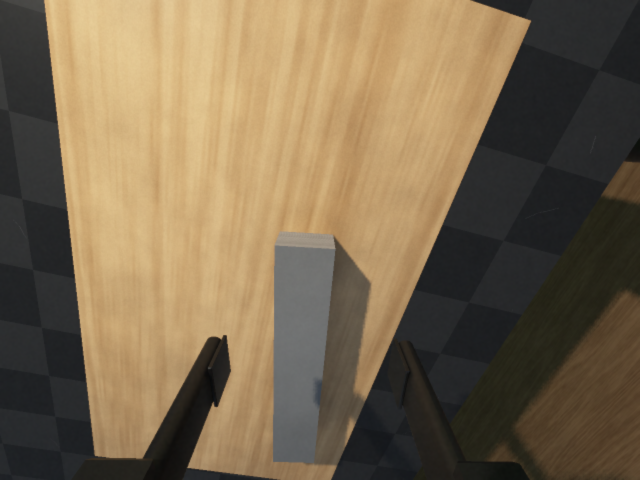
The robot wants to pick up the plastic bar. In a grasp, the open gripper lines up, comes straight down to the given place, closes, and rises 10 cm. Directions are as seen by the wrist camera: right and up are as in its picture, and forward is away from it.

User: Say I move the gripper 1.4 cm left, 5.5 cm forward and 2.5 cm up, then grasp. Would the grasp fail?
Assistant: No.

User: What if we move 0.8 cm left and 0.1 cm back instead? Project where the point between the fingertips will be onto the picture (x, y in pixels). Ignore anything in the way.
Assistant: [293, 355]

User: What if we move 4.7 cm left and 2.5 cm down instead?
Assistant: [213, 405]

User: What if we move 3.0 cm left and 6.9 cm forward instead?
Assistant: [273, 314]

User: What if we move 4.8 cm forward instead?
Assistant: [312, 323]

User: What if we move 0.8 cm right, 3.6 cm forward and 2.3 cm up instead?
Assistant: [324, 292]

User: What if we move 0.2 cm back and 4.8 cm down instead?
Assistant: [310, 457]

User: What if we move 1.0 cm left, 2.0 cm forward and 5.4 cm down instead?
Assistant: [293, 433]

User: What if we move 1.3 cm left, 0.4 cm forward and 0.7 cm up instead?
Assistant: [284, 337]
